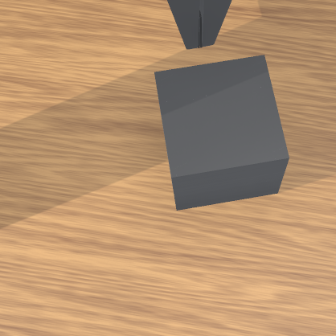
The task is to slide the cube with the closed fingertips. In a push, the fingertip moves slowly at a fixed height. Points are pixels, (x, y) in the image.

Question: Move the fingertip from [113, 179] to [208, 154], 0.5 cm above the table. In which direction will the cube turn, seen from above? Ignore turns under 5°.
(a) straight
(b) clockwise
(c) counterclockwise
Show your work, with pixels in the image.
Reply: In the image, it goes mostly right.
The center of mass is at [218, 135]. Projected to the push's height, it's at [218, 151].
The push's line passes through the center of mass.
Pushing right, through the center of mass, slides it with almost no turn.
Answer: a
